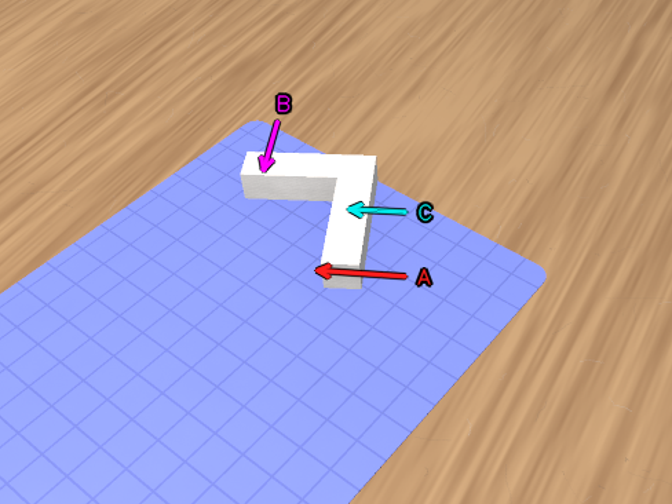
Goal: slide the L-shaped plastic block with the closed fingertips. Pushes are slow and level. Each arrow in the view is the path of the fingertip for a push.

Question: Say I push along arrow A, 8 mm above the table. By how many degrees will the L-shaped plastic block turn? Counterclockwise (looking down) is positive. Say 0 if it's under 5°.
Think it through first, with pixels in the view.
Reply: The push goes from (404, 276) to (317, 270).
In the view, it goes mostly left.
The center of mass is at (327, 201).
The push's line passes below the center of mass.
Pushing left, below the center of mass, turns it clockwise.
Answer: -26
